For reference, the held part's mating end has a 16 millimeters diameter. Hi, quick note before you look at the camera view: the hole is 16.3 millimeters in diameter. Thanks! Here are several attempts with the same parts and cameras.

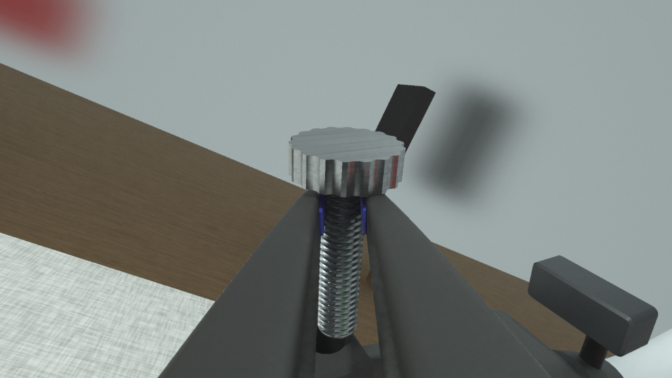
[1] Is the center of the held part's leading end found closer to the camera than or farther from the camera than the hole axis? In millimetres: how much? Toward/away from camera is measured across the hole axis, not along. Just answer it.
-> farther, 1 mm
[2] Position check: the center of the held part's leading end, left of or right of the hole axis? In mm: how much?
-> right, 4 mm
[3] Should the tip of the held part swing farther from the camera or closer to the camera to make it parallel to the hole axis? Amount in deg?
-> 0 degrees
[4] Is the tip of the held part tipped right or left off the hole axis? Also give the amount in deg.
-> left, 1 degree
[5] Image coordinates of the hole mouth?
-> (326, 338)

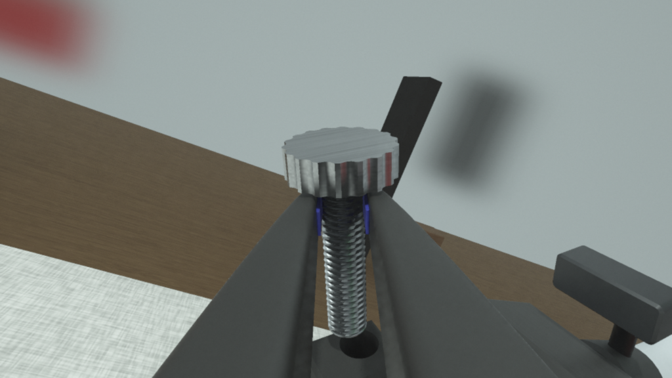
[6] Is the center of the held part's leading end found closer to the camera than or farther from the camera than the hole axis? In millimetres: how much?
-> 0 mm
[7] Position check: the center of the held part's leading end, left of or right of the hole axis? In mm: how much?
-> left, 5 mm
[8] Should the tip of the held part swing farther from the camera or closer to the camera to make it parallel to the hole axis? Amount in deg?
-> 0 degrees
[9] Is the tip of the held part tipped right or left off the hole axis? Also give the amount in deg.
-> 0 degrees
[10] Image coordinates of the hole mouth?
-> (359, 343)

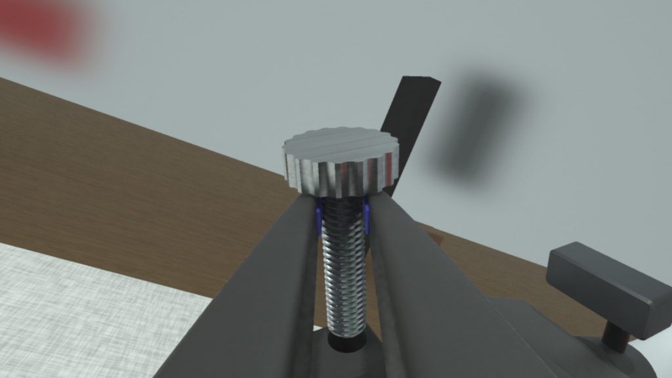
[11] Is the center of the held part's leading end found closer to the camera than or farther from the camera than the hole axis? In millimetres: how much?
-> 0 mm
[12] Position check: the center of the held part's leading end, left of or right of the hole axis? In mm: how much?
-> 0 mm
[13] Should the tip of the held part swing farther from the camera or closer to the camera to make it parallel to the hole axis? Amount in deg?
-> 0 degrees
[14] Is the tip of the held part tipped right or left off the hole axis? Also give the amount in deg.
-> 0 degrees
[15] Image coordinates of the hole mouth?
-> (347, 337)

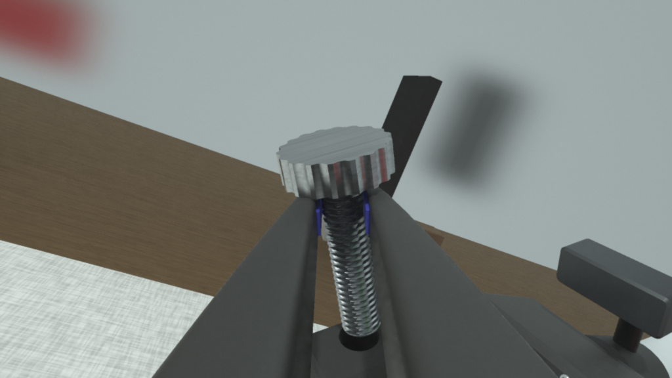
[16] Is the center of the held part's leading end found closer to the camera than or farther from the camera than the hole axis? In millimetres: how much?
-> farther, 3 mm
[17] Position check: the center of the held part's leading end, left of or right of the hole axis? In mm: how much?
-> right, 1 mm
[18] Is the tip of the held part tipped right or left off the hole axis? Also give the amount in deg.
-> right, 6 degrees
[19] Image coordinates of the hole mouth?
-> (359, 335)

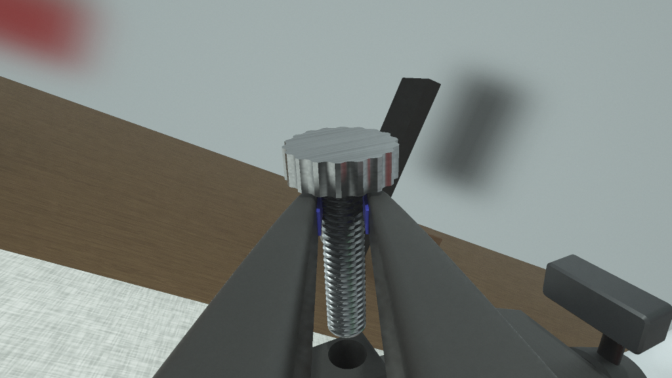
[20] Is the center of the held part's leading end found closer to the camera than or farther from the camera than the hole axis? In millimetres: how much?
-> 0 mm
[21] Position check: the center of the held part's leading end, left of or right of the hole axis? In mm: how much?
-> 0 mm
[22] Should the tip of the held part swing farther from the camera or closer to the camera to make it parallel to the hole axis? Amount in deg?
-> 0 degrees
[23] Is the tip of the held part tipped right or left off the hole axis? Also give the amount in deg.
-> 0 degrees
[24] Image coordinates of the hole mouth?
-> (347, 353)
